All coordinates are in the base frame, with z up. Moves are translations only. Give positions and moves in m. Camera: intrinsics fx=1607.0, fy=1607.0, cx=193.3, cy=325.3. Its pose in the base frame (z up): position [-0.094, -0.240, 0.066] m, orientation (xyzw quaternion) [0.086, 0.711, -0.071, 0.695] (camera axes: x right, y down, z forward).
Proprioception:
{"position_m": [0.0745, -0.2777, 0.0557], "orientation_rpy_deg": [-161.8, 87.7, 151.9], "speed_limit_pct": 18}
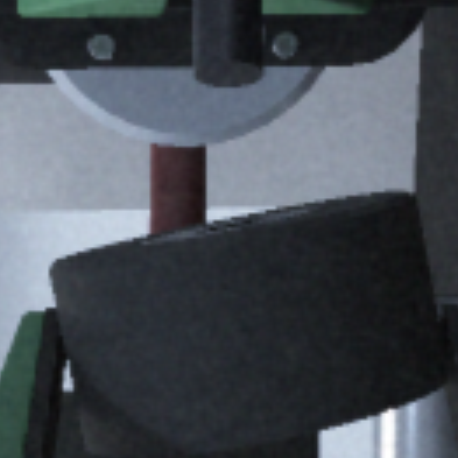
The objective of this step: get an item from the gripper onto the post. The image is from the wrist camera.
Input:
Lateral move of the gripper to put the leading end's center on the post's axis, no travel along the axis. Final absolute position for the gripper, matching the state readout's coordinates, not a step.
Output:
[0.0730, -0.2777, 0.0557]
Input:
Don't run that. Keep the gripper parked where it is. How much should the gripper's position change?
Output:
[0.0000, 0.0000, 0.0000]
